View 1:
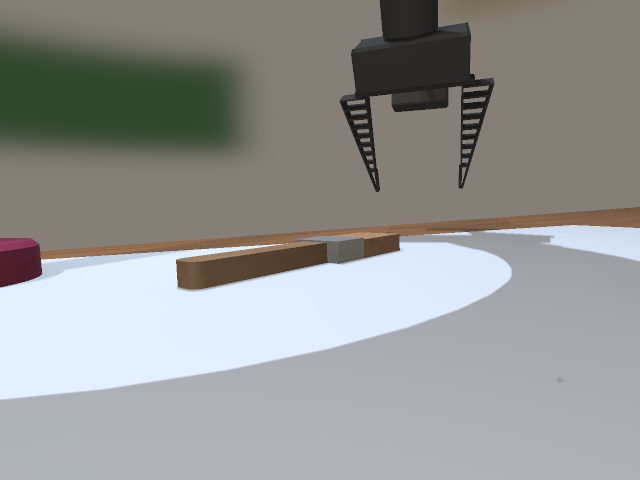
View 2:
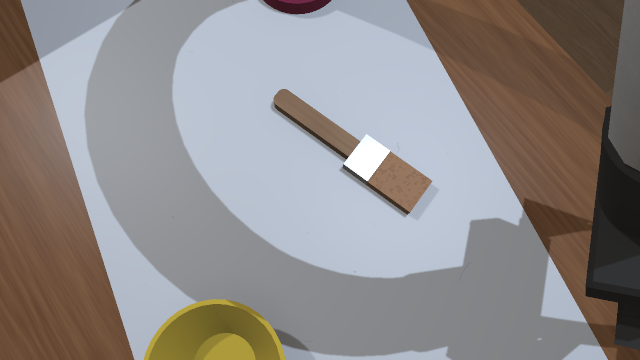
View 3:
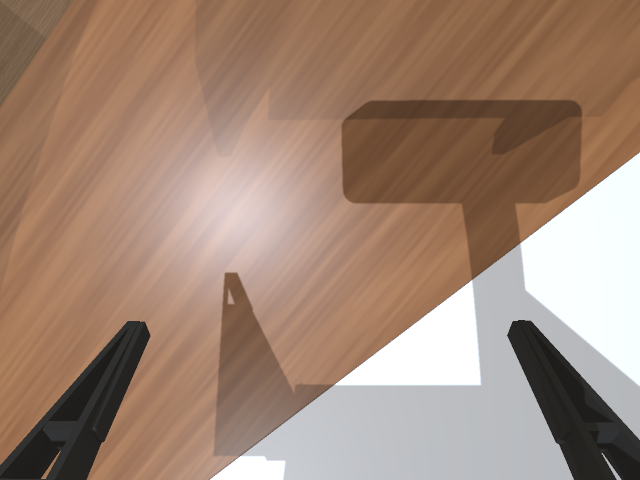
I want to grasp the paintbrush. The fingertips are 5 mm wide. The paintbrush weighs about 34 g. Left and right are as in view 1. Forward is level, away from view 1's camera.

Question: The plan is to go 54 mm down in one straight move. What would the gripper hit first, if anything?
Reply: The table
